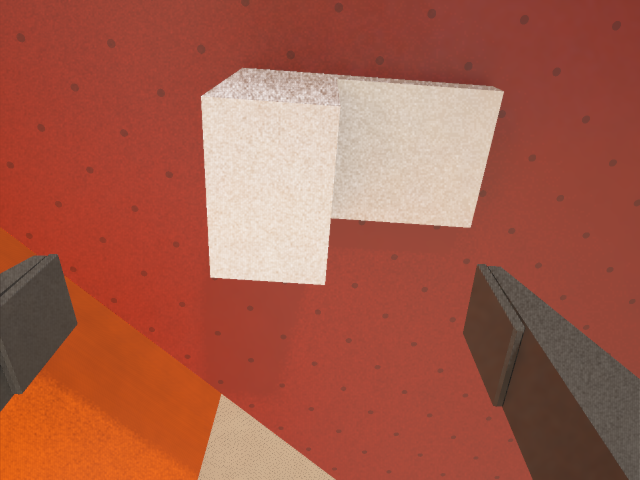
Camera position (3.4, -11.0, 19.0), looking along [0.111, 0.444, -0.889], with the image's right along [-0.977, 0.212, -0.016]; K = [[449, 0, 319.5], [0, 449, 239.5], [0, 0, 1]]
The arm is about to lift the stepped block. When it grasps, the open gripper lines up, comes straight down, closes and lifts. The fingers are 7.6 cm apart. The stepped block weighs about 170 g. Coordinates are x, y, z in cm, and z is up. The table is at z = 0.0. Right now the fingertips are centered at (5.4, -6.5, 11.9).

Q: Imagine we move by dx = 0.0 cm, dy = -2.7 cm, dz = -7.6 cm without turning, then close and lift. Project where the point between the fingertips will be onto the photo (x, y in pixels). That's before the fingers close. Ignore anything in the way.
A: (273, 86)

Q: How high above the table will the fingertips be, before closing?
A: 4.4 cm

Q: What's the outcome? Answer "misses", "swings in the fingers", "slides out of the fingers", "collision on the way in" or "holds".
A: holds
